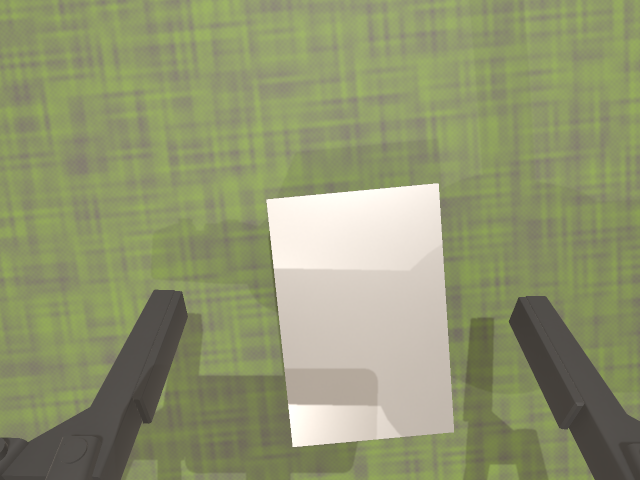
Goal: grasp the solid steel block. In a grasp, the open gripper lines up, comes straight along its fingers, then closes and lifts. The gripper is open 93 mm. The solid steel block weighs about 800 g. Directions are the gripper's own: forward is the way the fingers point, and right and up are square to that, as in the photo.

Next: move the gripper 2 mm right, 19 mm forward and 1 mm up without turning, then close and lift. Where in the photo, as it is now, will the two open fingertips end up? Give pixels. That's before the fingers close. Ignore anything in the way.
[206, 259] and [497, 265]

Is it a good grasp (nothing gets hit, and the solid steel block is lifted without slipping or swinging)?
Yes

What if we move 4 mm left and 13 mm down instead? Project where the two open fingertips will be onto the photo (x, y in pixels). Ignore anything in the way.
[181, 335] and [488, 340]

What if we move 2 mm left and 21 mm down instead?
[190, 351] and [487, 356]
